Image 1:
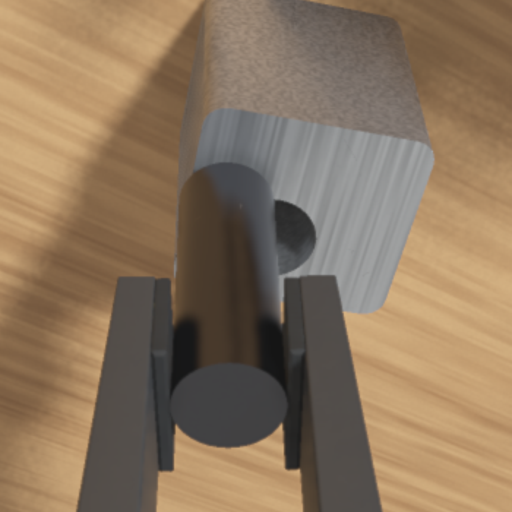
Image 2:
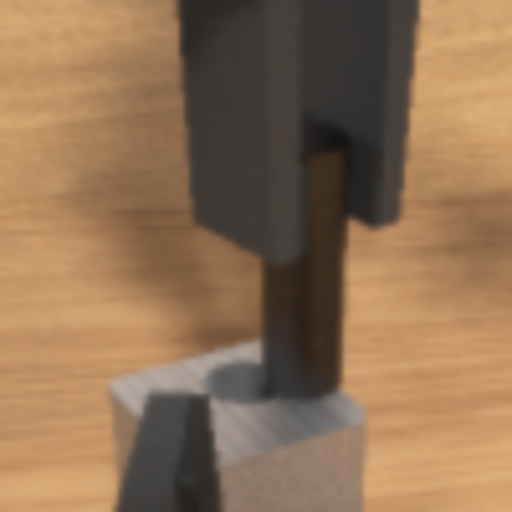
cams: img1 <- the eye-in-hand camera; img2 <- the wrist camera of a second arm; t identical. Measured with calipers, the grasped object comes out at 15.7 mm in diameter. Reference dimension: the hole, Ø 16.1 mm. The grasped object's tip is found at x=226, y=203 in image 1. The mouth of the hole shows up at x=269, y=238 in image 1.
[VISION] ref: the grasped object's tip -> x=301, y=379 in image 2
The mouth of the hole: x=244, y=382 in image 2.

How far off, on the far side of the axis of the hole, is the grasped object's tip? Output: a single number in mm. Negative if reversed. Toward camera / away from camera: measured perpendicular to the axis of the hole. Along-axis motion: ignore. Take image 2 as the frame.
-1.5
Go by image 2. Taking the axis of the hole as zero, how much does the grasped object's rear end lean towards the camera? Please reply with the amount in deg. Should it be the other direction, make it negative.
0
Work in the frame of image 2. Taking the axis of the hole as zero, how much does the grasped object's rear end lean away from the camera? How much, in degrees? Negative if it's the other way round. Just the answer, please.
0
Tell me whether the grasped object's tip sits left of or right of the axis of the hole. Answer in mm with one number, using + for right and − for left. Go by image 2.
10.9
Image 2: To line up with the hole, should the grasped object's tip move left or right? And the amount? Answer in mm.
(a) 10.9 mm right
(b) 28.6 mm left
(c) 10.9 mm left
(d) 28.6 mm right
c
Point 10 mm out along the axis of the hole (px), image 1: x=271, y=274
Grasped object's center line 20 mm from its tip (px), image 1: x=227, y=277
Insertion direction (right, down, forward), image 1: [-0.05, -0.66, 0.75]
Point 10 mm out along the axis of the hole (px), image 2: x=244, y=337
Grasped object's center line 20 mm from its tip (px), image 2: x=303, y=286
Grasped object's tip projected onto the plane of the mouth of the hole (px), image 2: x=301, y=387
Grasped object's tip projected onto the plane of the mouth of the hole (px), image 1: x=226, y=197
